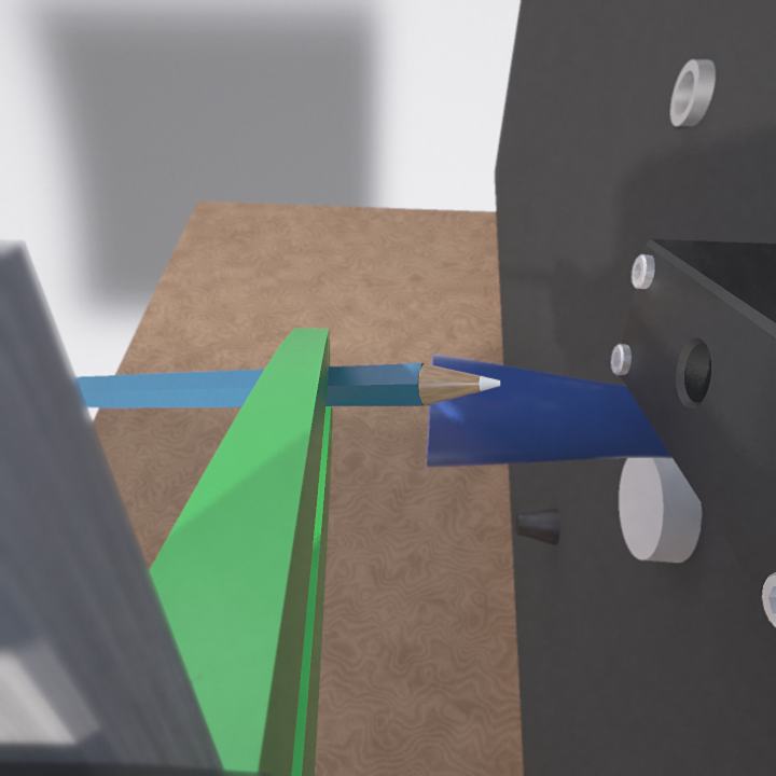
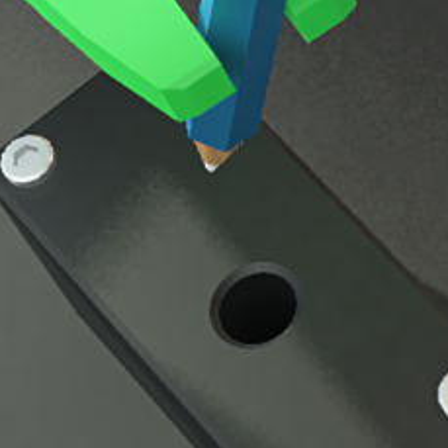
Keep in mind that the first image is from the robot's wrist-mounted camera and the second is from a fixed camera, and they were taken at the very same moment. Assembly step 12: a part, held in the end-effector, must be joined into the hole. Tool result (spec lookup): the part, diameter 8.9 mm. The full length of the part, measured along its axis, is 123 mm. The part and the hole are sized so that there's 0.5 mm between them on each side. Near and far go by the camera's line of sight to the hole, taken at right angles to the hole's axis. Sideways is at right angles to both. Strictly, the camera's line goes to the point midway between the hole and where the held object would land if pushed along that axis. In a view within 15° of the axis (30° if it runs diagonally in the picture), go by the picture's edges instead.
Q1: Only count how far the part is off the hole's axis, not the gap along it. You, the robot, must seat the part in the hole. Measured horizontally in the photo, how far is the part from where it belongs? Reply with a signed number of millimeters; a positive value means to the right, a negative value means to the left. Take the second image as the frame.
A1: +3.3 mm

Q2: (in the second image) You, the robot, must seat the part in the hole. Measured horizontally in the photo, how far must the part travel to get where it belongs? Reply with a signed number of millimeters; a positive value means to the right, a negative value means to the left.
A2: -3.3 mm

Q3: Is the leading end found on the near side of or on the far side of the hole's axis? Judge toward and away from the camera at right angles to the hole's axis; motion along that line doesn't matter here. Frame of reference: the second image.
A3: far side

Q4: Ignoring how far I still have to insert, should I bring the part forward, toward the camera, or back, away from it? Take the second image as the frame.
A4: I should bring it forward.

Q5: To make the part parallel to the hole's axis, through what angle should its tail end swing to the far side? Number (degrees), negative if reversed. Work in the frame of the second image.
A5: +12

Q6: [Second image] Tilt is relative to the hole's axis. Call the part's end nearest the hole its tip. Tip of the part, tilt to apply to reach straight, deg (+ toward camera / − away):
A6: 12°

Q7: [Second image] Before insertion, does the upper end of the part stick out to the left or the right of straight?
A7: right
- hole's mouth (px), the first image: (692,373)
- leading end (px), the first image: (500,383)
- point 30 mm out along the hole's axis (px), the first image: (510,363)
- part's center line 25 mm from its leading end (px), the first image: (369,386)
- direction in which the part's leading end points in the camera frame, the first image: [0.92, -0.02, -0.39]
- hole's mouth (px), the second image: (256,305)
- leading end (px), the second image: (210,167)
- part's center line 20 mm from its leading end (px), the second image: (225,92)
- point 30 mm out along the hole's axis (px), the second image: (193,196)
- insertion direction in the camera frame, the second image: [0.07, 0.56, 0.82]
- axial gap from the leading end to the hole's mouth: 31.4 mm
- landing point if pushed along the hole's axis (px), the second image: (274,282)
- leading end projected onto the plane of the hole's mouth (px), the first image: (688,393)

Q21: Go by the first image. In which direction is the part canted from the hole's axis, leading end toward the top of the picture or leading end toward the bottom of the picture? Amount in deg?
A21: up, 5°

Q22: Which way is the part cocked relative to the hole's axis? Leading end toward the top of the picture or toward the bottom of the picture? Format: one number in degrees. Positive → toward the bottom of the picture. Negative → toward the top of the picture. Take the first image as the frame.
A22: -5
